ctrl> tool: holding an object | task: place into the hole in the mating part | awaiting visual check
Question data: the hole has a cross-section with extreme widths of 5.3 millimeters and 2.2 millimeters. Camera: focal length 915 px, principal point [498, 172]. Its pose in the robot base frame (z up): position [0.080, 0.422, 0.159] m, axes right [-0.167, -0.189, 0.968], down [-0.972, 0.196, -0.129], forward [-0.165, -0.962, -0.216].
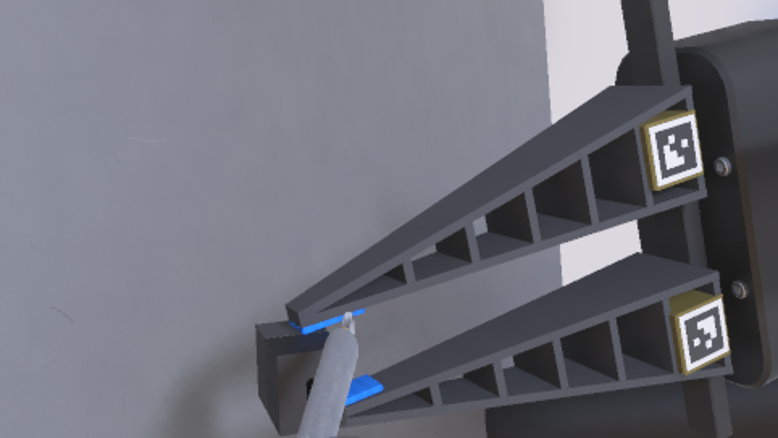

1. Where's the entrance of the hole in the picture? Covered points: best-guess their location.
[312, 391]

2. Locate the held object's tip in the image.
[349, 324]

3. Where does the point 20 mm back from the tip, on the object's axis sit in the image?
[336, 367]

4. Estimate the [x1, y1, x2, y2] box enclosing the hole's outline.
[306, 378, 317, 404]

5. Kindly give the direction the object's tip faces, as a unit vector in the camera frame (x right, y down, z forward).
[-0.06, -0.18, 0.98]

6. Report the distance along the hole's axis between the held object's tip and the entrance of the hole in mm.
20 mm

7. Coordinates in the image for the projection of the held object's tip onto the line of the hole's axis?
[336, 425]

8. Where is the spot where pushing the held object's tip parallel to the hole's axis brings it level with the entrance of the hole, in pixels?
[323, 300]

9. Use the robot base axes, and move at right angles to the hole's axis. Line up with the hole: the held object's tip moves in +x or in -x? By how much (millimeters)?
18 mm -x

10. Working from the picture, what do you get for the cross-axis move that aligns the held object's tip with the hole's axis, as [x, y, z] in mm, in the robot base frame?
[-17.7, 3.4, -4.9]

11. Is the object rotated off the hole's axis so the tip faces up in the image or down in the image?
up

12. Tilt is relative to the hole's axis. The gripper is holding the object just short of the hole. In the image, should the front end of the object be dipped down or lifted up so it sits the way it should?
down

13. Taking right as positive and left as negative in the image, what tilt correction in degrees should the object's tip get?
-20°

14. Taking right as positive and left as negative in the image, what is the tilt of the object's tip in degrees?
20°

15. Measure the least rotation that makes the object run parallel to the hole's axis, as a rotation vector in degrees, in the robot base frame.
[21, 1, -1]

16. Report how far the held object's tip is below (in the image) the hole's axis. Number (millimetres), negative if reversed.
-19

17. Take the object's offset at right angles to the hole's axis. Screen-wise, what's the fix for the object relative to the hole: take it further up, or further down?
Take it further down on the screen.
